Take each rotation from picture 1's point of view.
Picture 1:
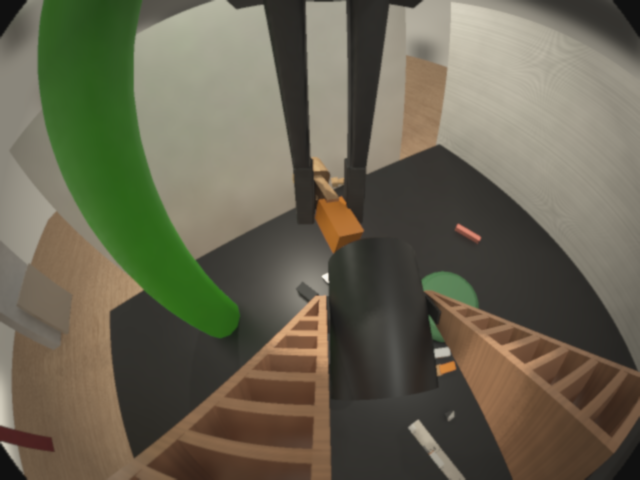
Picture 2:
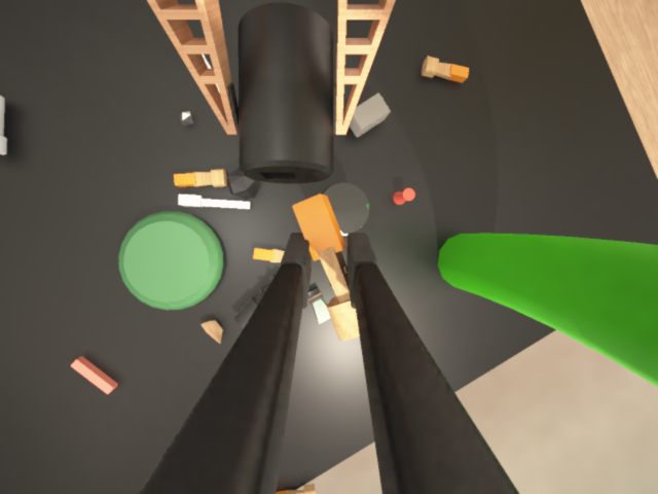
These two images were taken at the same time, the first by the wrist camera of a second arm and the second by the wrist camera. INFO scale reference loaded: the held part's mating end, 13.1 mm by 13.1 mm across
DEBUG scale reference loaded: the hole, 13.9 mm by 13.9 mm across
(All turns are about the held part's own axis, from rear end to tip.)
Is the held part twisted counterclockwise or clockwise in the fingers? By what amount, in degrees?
Clockwise, 11°
